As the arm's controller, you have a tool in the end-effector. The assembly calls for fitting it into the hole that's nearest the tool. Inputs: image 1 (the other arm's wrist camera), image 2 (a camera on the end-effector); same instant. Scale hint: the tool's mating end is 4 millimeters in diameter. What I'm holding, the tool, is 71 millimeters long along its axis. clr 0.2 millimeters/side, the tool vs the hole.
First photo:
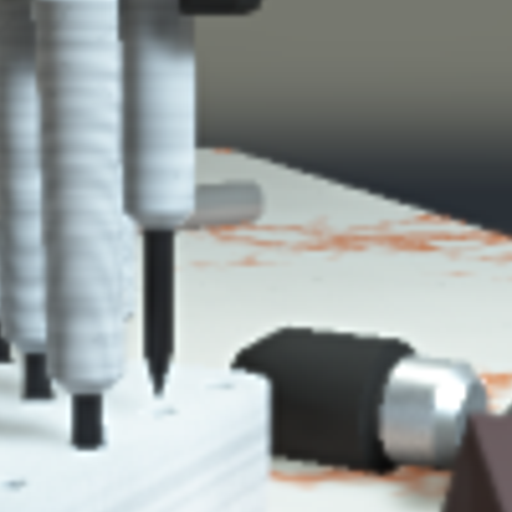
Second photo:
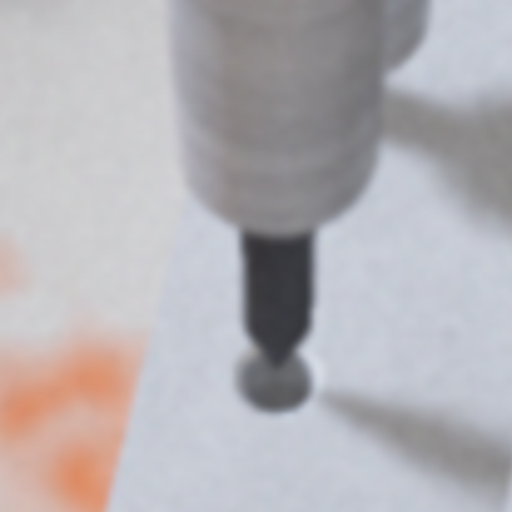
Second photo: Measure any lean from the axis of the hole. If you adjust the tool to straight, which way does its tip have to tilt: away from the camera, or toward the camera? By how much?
Toward the camera, 3 degrees

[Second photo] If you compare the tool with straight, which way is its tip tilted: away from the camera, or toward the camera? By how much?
Away from the camera, 3 degrees
